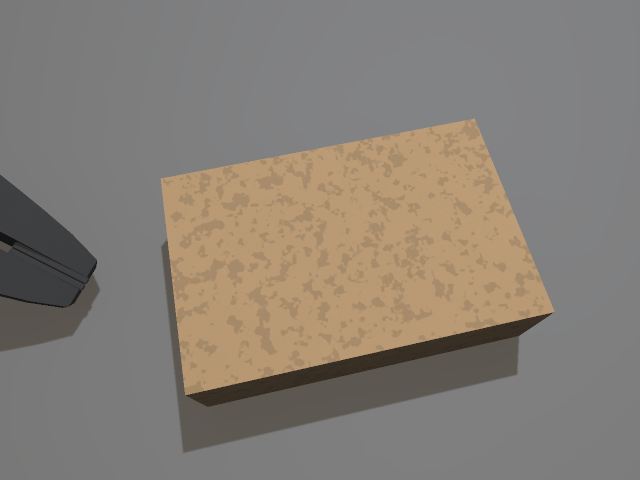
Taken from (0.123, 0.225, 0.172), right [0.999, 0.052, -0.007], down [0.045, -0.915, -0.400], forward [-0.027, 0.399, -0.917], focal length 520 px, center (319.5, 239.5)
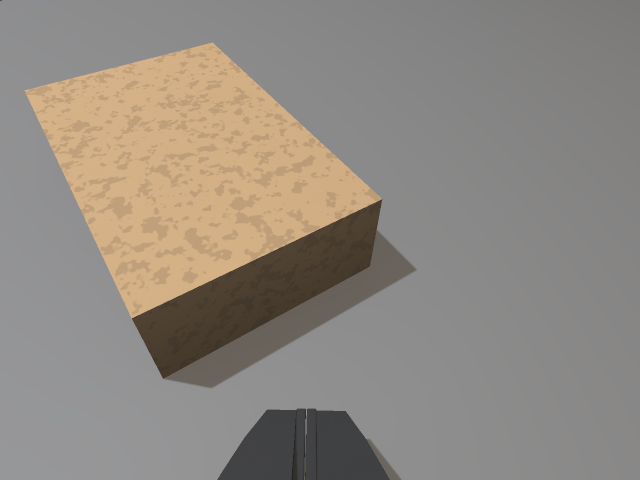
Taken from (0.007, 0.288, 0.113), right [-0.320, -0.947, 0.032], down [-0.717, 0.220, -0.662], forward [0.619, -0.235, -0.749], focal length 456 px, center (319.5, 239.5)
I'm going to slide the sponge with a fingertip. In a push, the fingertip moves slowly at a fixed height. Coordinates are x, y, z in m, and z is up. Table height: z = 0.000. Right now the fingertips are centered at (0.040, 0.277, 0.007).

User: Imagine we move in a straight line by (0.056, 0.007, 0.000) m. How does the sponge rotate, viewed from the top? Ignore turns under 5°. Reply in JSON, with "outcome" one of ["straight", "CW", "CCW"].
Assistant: {"outcome": "straight"}

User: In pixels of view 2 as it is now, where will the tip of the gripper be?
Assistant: (227, 259)

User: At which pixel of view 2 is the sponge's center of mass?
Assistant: (192, 176)

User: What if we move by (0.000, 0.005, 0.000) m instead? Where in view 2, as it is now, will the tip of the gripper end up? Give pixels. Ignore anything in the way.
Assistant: (285, 444)
